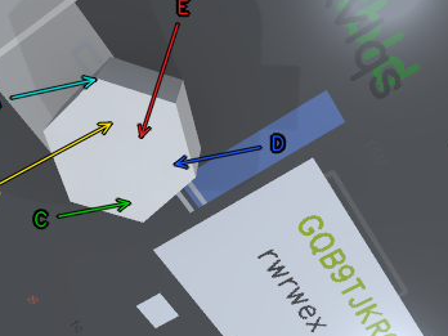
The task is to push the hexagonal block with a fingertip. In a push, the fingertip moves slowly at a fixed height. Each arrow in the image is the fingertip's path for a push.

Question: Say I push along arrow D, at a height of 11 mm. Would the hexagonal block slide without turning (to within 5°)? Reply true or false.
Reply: false
